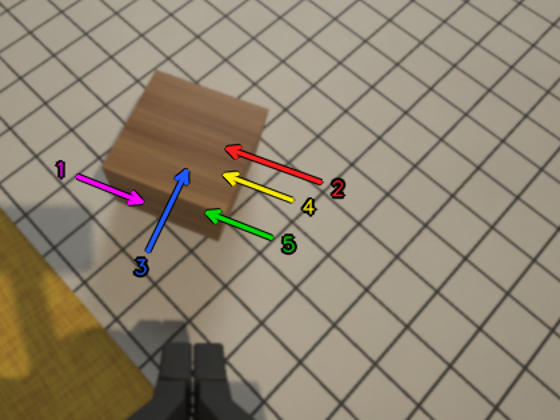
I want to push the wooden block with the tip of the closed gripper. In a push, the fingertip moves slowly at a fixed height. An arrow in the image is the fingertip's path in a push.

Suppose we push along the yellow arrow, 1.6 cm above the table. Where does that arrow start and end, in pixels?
From (291, 200) to (225, 175)

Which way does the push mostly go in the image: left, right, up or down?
left

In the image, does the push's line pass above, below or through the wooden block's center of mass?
Through it

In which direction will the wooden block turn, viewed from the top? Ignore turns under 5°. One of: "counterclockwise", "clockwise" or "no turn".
no turn
